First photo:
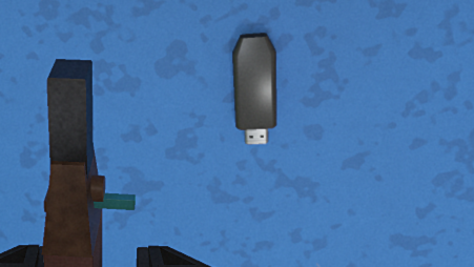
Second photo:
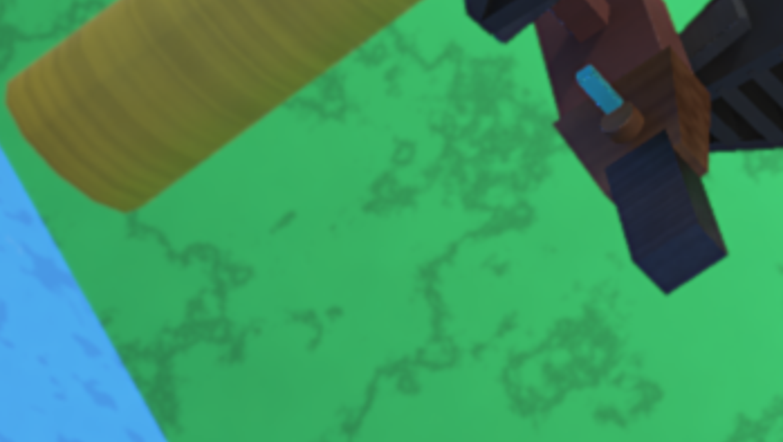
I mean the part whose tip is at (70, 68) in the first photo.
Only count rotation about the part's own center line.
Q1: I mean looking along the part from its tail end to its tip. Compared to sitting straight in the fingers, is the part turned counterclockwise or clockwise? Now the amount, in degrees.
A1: counterclockwise, 6°
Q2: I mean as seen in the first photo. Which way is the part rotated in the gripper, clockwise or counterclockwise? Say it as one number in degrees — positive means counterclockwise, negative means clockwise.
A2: -6
